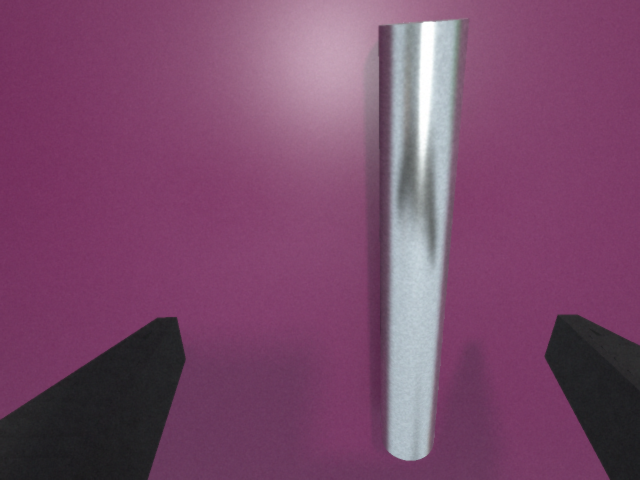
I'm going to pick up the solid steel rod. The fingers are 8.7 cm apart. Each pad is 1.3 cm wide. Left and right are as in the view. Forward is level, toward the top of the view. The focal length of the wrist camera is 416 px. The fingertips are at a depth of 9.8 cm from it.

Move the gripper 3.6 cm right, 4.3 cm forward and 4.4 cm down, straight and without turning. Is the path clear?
No.
